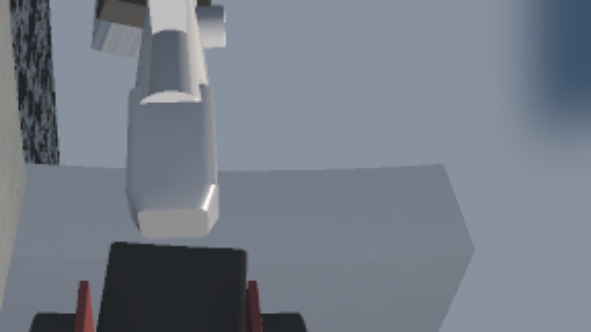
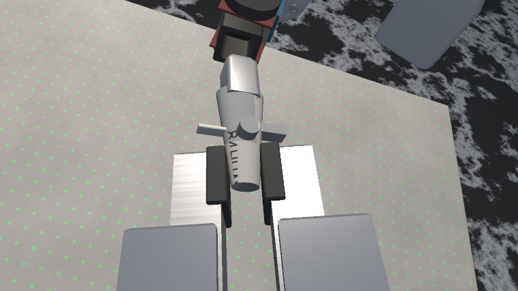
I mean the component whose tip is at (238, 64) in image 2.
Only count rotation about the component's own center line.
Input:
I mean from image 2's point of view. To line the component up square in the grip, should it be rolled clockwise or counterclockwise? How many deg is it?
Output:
counterclockwise, 20°

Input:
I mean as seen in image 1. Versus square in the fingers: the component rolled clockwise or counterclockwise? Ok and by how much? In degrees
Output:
counterclockwise, 20°

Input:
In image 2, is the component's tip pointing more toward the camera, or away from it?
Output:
away

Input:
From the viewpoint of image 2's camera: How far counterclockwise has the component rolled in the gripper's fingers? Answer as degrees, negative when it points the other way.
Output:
-20
